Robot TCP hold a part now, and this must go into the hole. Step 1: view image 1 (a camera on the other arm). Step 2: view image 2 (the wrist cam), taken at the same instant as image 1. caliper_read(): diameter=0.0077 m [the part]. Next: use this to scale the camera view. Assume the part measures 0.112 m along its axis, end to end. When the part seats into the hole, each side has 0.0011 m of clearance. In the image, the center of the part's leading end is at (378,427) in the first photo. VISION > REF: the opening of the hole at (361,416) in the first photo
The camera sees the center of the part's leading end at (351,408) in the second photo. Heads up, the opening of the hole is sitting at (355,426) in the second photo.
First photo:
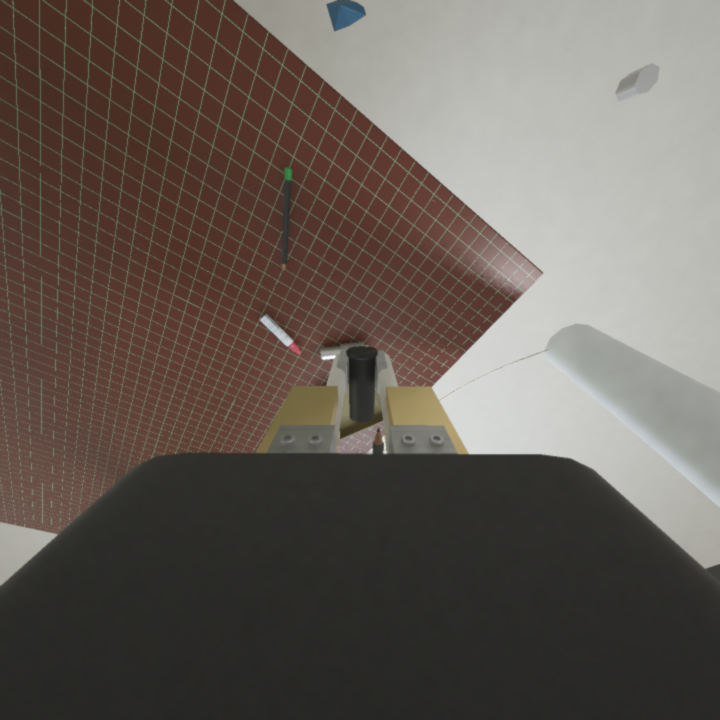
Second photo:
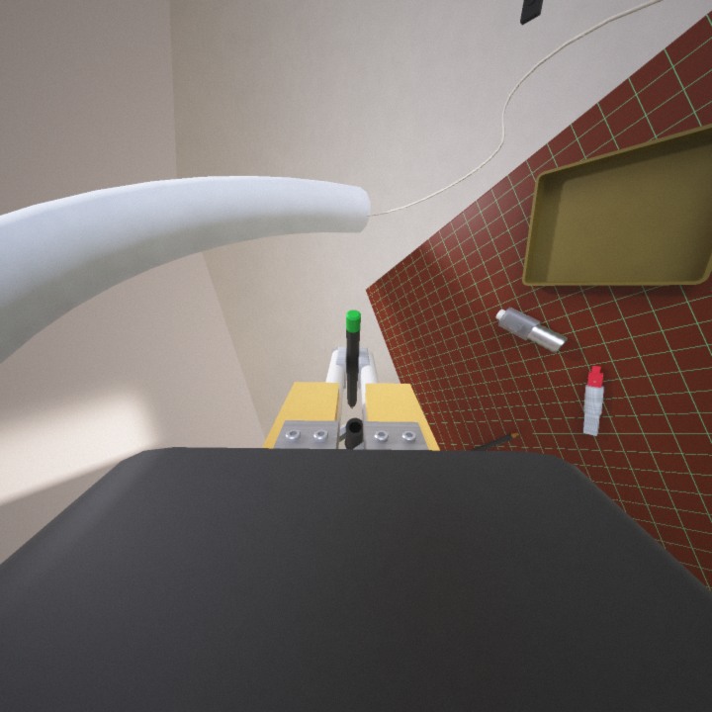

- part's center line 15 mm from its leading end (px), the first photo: (378,447)
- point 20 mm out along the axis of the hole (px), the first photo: (361,443)
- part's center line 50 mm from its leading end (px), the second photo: (352,378)
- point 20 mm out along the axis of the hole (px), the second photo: (355,417)
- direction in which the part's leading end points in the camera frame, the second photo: [-0.02, 0.60, 0.80]
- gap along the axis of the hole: 10.8 mm
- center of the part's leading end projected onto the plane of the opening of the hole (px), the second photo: (351,413)
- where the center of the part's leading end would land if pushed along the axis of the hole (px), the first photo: (378,413)
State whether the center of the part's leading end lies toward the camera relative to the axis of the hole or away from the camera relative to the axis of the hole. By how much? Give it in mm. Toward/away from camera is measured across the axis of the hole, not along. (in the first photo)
away, 5.2 mm
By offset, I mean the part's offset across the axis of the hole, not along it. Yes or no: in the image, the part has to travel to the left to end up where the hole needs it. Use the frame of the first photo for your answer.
Yes
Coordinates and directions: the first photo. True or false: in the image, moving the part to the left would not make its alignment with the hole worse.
True
